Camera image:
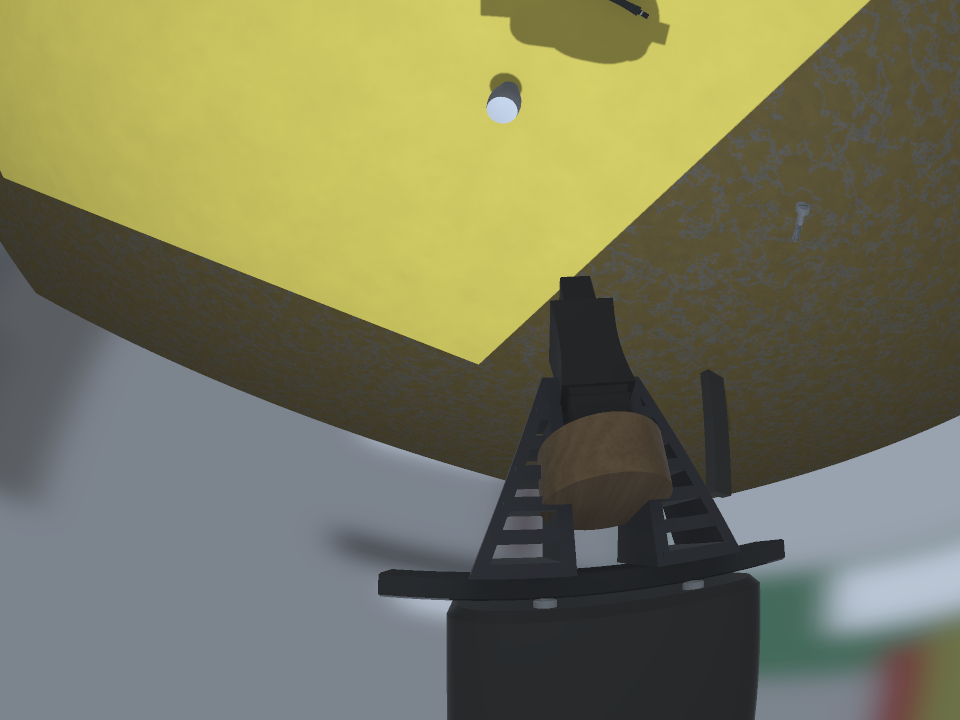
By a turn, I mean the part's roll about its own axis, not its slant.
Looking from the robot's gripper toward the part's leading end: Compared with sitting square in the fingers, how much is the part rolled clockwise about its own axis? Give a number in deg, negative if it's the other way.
-6.2
